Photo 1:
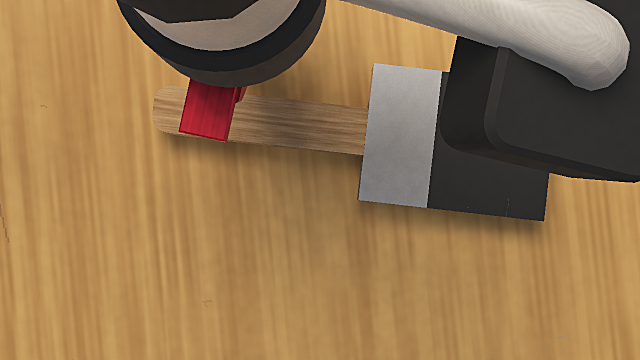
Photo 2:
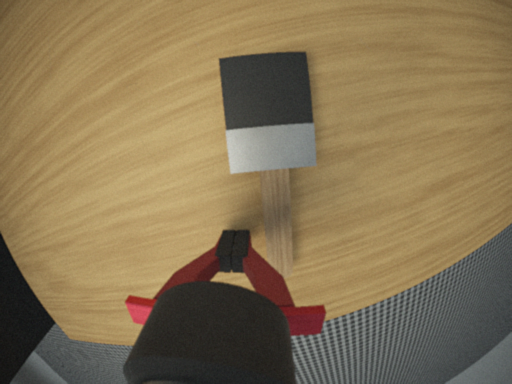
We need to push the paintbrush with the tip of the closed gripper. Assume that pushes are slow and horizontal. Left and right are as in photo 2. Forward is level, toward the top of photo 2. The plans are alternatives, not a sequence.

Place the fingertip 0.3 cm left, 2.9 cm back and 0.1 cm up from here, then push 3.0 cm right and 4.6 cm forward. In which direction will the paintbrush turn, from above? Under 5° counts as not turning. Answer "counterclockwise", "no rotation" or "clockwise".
counterclockwise

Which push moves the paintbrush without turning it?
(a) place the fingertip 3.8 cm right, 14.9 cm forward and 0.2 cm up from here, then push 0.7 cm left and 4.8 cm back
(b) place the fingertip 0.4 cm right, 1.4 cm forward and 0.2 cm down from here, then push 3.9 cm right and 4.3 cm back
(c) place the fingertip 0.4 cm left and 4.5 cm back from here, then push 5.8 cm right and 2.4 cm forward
(a)

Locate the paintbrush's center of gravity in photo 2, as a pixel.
(272, 152)
